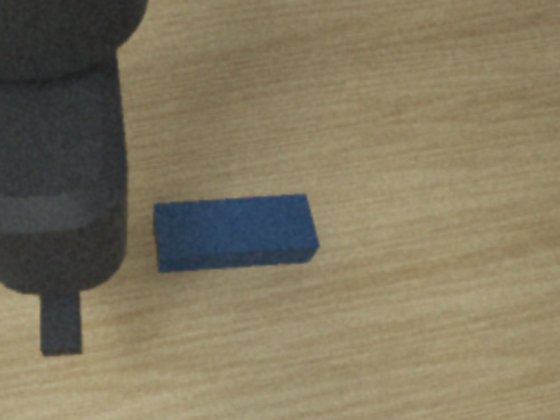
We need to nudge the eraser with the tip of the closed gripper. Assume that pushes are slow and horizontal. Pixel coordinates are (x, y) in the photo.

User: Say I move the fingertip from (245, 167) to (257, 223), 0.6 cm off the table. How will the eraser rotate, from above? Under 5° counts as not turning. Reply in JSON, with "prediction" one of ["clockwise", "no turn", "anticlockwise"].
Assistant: {"prediction": "clockwise"}
